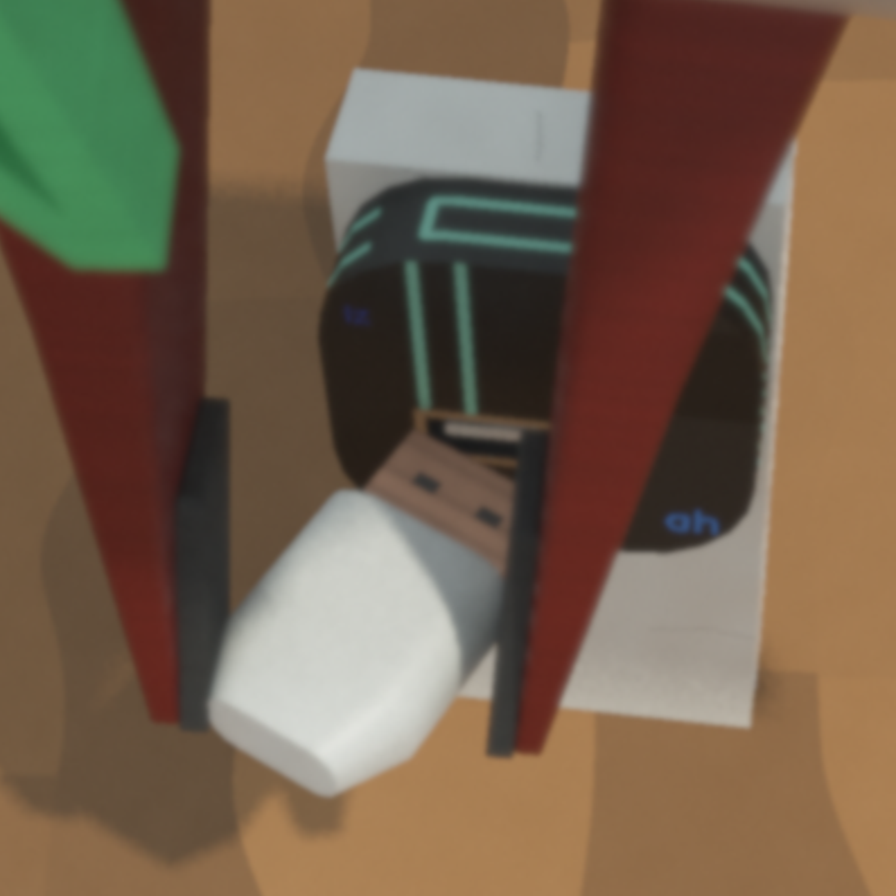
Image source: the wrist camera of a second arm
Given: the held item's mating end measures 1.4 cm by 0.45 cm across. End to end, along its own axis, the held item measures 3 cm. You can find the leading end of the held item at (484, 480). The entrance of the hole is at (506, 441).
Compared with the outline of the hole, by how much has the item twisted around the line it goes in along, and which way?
Clockwise, 6°.
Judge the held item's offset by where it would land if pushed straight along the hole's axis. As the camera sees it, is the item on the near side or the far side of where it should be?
the near side
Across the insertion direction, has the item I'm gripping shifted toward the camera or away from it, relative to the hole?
It has shifted toward the camera.
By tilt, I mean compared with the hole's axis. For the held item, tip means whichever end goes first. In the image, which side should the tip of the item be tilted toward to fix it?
Left
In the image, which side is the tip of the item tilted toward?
Right
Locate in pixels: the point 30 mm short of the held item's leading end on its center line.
(271, 747)
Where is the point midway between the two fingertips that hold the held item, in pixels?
(355, 692)
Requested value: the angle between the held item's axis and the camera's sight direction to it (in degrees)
61°
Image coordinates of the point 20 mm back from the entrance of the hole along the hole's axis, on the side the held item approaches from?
(464, 626)
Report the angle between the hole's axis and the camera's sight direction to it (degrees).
52°
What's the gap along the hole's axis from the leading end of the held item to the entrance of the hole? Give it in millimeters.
8.7 mm
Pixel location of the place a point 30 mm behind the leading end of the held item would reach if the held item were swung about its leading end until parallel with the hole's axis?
(414, 787)
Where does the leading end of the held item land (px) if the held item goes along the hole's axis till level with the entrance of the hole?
(502, 402)
